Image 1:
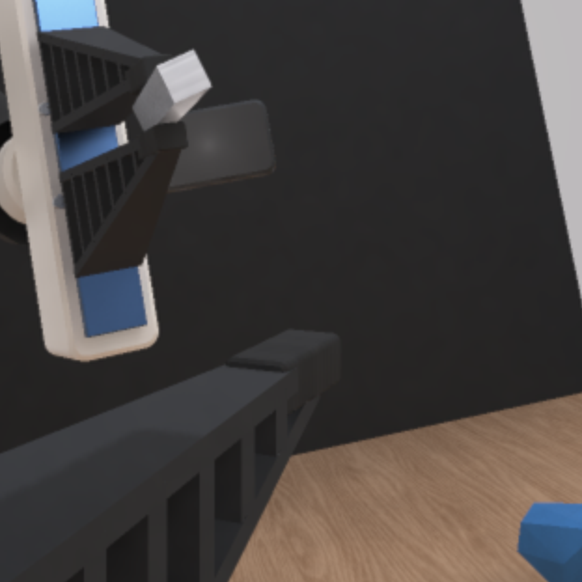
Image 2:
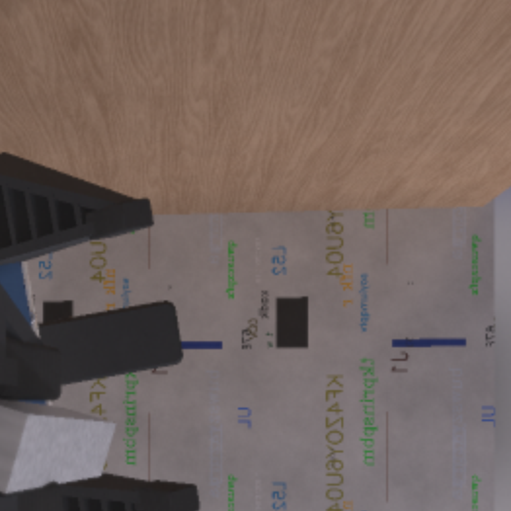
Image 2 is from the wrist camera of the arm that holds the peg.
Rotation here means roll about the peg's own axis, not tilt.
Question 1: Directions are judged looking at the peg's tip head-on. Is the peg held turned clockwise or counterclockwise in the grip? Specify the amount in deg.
16 degrees counterclockwise
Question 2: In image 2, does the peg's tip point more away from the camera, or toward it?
Away
